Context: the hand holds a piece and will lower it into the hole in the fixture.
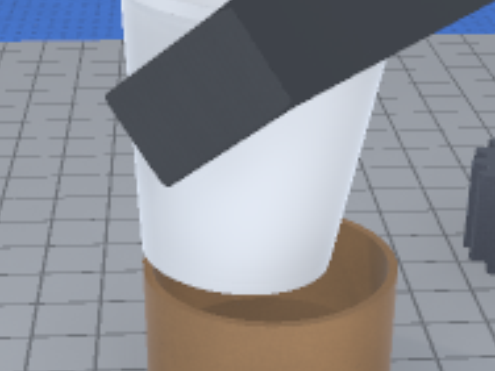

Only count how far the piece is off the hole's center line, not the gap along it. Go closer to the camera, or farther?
Closer.
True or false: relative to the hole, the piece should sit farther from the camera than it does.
False
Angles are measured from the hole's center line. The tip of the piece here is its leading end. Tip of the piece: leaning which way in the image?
Left
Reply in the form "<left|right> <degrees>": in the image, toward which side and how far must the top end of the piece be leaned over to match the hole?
left 5
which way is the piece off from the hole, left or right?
left
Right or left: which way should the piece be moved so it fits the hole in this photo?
right
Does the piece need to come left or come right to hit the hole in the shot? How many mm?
Right, 6.0 mm
